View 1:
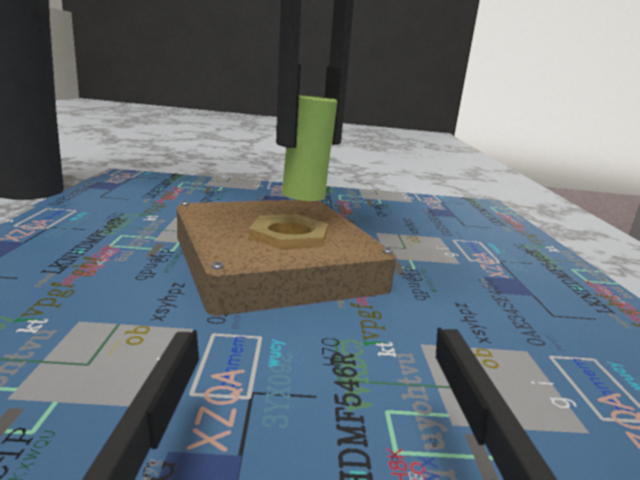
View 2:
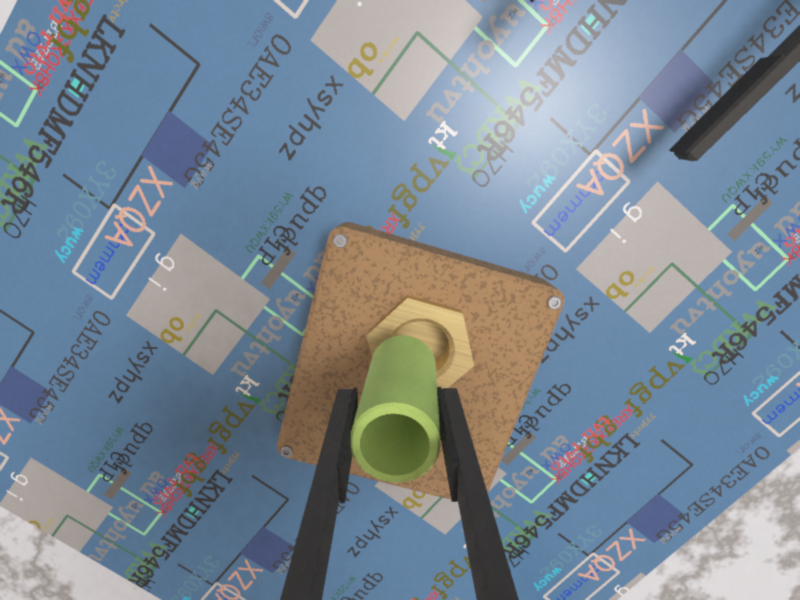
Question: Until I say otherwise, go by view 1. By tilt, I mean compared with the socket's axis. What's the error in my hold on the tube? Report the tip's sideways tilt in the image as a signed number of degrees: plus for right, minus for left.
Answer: -2°
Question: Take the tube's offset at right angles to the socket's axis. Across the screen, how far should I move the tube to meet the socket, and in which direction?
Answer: 6 mm to the left
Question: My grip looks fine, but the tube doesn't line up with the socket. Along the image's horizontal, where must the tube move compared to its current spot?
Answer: To the left of it.
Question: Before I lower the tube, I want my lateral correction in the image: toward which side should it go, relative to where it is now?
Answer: The left.
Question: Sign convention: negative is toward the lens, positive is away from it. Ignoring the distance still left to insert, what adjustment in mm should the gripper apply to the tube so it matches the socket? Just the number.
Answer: -4
